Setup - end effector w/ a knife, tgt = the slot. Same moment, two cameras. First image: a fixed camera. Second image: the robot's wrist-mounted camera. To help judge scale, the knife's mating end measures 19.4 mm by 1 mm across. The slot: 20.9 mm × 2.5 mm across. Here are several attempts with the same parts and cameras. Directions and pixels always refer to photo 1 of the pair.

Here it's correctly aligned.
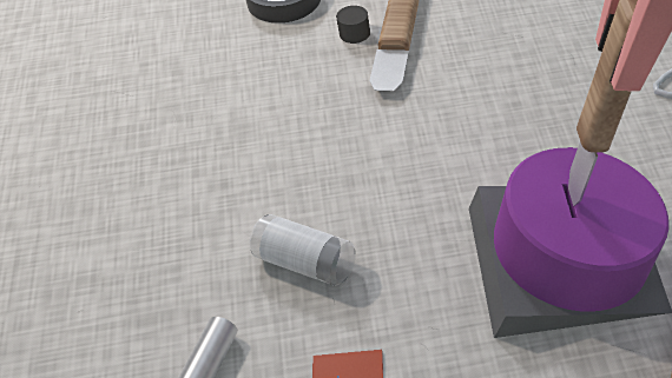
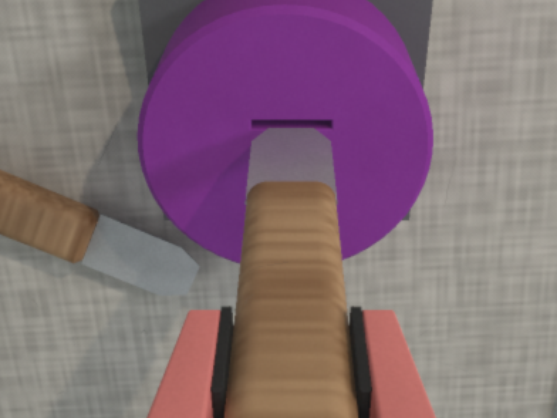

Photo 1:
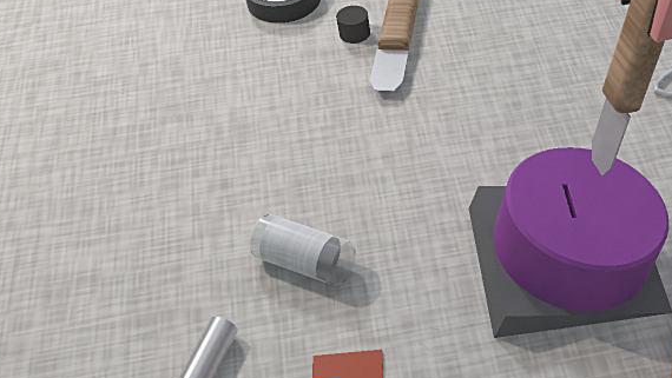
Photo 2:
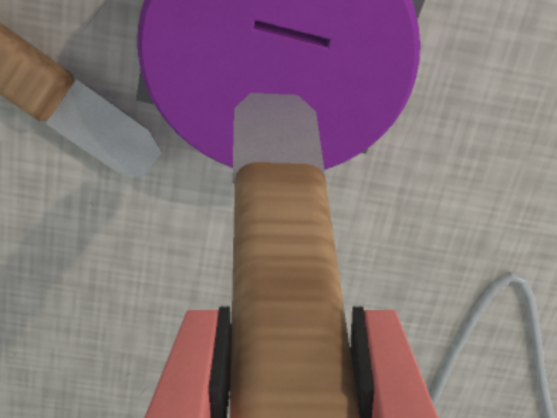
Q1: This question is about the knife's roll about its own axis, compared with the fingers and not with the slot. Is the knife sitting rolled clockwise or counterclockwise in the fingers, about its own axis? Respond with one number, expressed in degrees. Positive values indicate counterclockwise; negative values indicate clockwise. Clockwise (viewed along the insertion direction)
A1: -4

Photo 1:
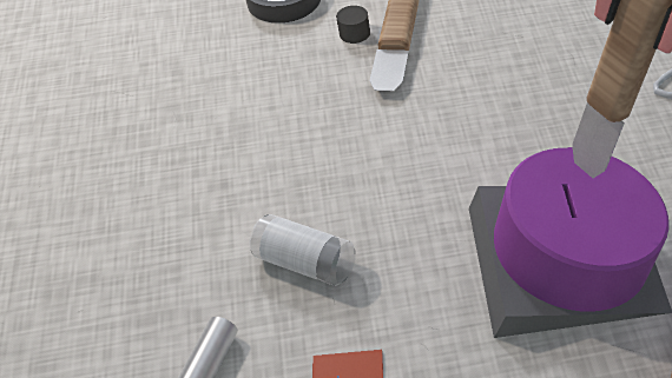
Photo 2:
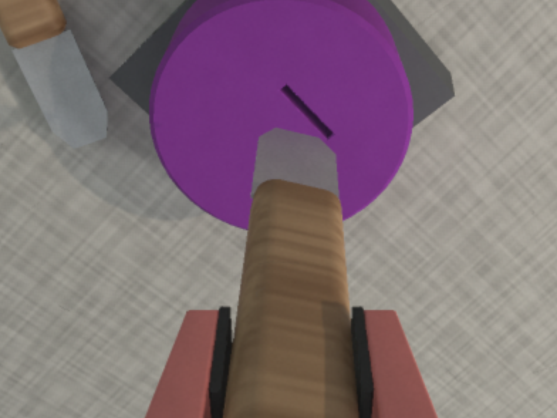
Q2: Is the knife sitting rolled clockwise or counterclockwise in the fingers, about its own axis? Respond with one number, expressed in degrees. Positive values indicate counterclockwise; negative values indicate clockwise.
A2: -14

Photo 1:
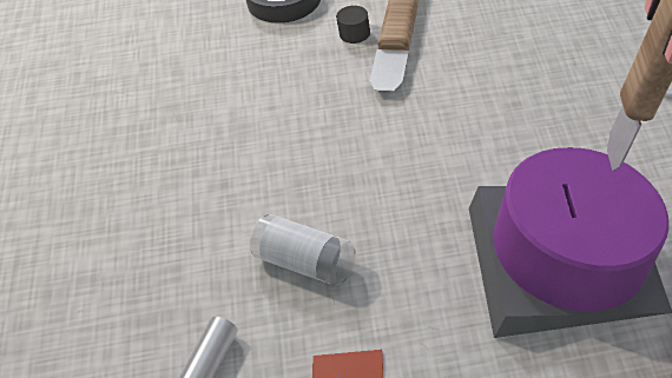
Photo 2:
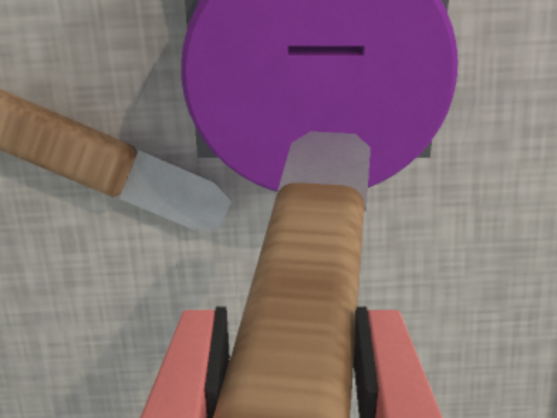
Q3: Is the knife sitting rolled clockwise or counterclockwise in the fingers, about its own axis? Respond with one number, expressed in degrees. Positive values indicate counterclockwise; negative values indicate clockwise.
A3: 0

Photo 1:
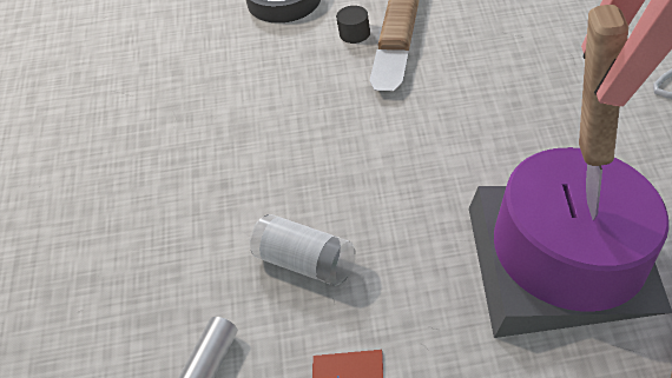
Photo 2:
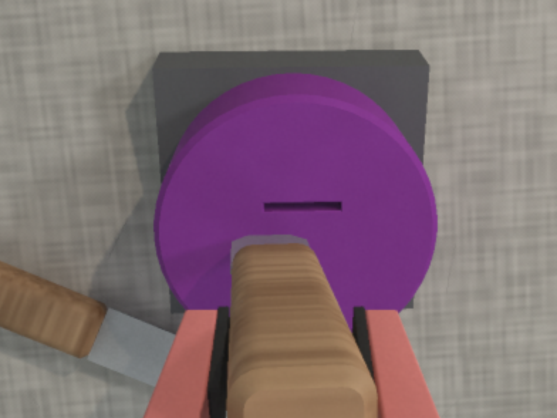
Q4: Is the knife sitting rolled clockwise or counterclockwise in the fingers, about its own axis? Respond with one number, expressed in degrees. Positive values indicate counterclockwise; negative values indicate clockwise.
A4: 1
